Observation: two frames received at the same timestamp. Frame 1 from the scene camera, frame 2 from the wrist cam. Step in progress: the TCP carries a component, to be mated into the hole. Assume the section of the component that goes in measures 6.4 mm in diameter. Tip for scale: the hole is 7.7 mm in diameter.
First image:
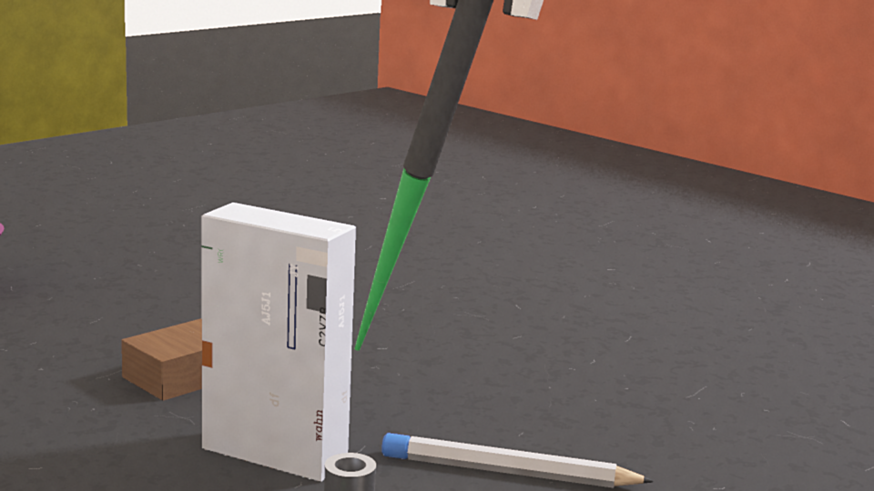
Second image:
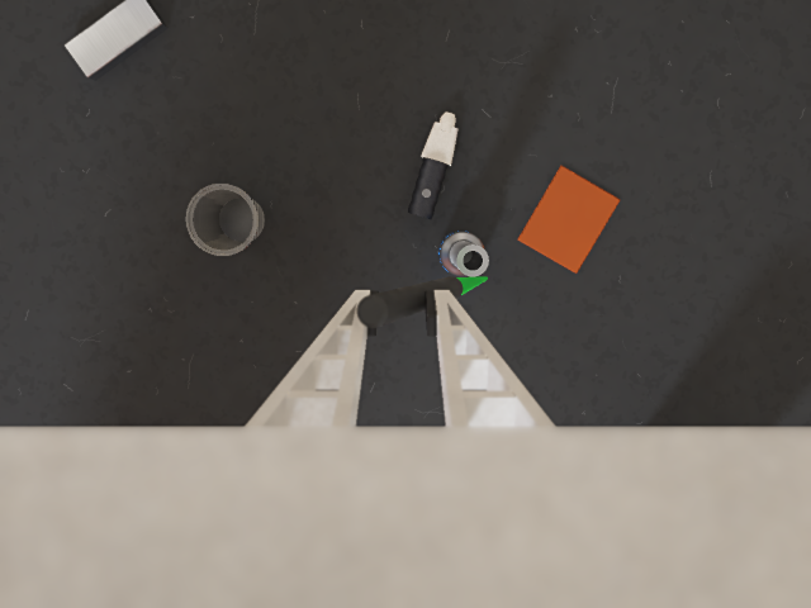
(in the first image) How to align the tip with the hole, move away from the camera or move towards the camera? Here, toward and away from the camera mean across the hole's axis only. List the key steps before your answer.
Tip at (357, 349), hole at (350, 464)
Gap along the axis ≈ 28.2 mm
Pushed straight in, it lands at (353, 454)
Its miss has a component of 9.8 px away from the camera
Scale that way ≈ 1.87 px/mm
Offset = 9.8 / 1.87 = 5.2 mm
Answer: Towards

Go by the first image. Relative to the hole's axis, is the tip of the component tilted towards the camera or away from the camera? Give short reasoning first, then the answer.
If it were straight, the component would be seen about 68° from end-on
It's seen about 58° from end-on
Its back end leans 68 - 58 = 10° towards the camera, so its tip points away from the camera
Answer: Away

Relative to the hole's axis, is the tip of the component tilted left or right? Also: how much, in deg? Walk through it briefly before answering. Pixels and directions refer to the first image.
Tip at (357, 349)
50 mm back along its center line: (418, 169)
If it were straight, that would be at (364, 147)
The difference has a component of 54.1 px right
At about 4.4 px/mm, that's 54.1 / 4.4 = 12.3 mm
Its back end leans asin(12.3 / 50) = 14° that way, so its tip points left
Answer: Left, 14°
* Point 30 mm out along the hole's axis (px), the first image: (354, 350)
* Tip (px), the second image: (486, 278)
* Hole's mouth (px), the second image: (472, 260)
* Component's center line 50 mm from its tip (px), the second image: (451, 288)
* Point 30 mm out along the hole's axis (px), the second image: (480, 265)
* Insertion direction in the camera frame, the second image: [0.00, -0.11, 0.99]
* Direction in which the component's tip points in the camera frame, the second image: [0.30, -0.09, 0.95]
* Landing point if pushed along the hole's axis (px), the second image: (478, 272)

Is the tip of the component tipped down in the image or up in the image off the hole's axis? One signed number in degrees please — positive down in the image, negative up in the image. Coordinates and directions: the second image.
+1

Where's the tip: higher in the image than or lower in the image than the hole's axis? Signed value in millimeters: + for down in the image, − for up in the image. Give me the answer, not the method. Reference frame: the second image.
+4.7

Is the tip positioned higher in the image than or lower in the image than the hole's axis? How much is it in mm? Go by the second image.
Lower, 4.7 mm
